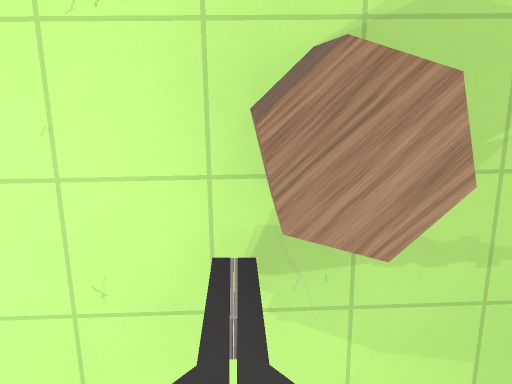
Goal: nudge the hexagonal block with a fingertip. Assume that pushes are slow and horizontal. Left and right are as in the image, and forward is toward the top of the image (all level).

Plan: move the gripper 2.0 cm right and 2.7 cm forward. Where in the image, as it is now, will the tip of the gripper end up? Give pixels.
(305, 188)

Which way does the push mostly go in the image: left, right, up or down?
up

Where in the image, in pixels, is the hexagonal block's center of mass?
(347, 142)

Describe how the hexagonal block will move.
It slides along with almost no turn.

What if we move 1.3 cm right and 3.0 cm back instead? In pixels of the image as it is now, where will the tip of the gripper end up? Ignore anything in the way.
(277, 369)

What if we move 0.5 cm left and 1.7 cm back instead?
(217, 334)

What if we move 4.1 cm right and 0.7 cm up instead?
(381, 288)

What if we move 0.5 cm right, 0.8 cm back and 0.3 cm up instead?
(253, 311)
